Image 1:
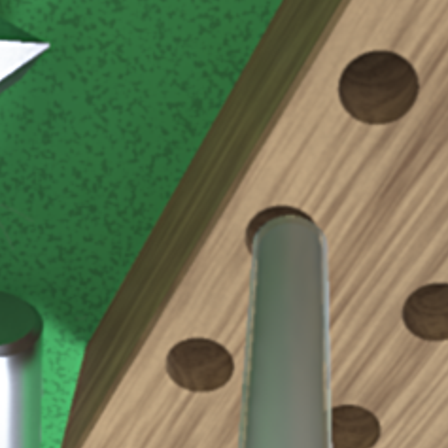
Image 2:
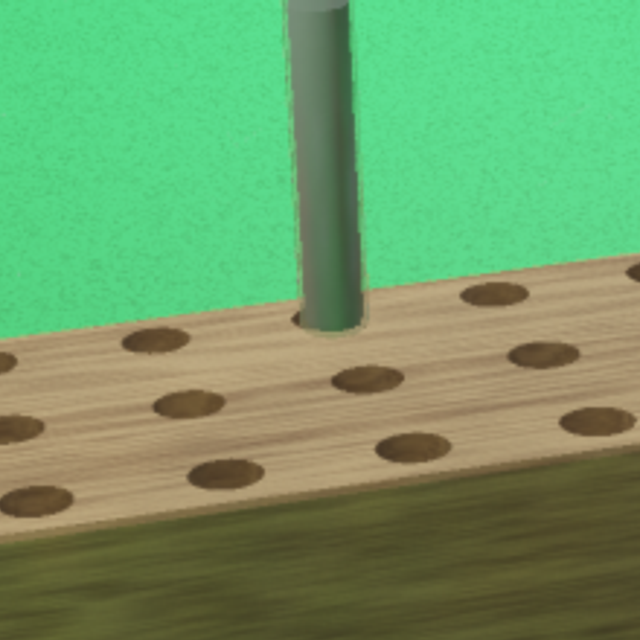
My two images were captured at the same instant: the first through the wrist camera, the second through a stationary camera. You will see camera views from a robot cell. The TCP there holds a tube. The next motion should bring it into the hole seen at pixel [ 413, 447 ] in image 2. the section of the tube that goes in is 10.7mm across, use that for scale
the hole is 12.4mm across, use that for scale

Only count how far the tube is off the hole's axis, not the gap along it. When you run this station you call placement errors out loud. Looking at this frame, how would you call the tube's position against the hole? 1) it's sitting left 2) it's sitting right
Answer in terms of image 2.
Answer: 1
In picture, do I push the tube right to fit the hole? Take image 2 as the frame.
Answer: Yes
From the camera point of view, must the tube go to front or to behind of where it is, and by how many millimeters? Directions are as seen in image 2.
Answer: To behind, 8 mm
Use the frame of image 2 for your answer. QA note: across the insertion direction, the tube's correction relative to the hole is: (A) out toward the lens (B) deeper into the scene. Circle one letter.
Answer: B
